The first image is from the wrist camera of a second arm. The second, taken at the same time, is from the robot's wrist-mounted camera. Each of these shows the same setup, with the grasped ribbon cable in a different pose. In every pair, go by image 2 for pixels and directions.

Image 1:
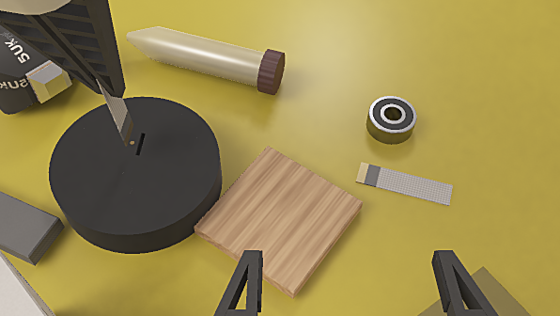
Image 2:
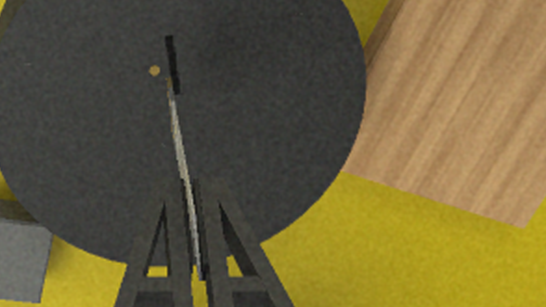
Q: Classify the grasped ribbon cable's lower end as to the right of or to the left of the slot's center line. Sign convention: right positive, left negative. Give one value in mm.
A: -2.9
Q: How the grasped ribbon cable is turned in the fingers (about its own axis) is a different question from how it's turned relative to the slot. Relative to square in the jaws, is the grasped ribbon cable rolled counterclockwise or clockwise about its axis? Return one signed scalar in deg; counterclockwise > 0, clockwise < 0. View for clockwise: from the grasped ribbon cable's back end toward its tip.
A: 8
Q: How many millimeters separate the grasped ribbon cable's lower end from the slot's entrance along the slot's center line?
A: 10.4 mm

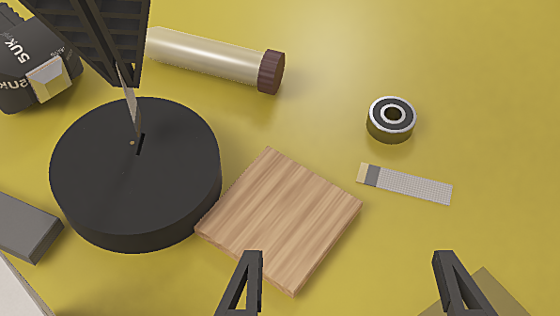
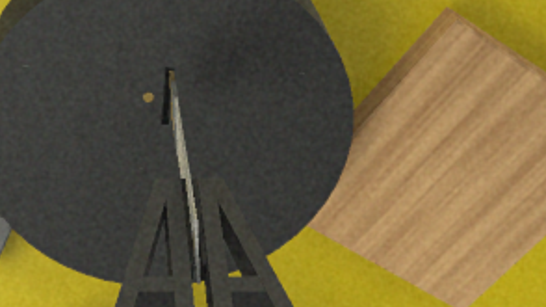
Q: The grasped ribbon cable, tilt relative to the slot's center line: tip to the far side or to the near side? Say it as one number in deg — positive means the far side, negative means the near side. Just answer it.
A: 0
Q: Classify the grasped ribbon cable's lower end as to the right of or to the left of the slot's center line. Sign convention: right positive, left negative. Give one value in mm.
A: 0.9
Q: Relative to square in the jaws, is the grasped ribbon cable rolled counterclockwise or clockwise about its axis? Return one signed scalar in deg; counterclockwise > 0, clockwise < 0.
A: 6
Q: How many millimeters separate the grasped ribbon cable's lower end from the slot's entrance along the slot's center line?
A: 7.8 mm

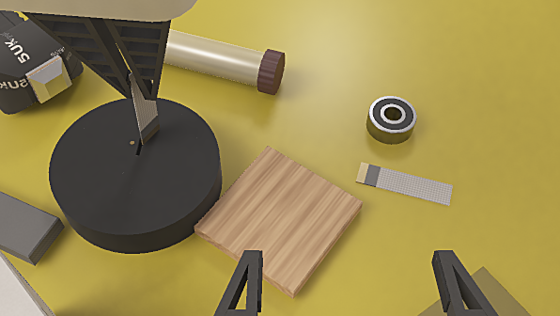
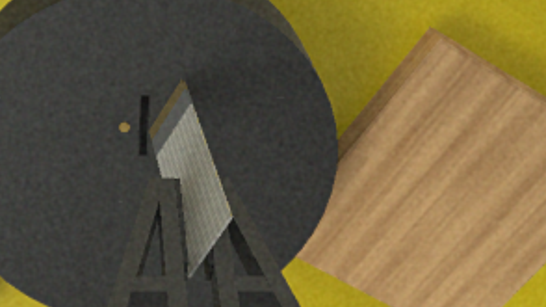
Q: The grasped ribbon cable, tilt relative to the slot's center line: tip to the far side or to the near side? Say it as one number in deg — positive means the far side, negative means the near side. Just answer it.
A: -1
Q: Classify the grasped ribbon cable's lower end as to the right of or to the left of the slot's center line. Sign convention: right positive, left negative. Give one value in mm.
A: 4.8
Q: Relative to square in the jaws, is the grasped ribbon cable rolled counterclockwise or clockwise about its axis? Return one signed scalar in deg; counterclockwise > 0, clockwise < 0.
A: -28
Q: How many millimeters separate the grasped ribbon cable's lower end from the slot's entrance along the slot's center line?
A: 0.3 mm

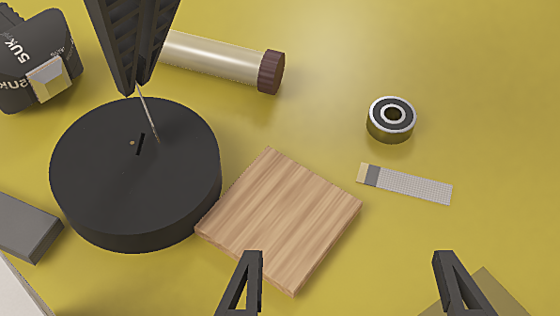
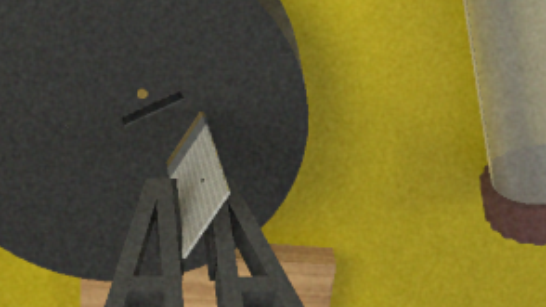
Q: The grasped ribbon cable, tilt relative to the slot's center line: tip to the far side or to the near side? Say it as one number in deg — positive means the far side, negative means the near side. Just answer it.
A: 15
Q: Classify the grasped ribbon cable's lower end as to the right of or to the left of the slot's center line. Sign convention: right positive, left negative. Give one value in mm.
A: 6.7
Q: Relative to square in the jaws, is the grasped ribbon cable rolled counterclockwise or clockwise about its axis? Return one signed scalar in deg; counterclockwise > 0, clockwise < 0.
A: -31
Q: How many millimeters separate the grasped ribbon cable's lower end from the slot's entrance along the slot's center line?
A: 2.5 mm
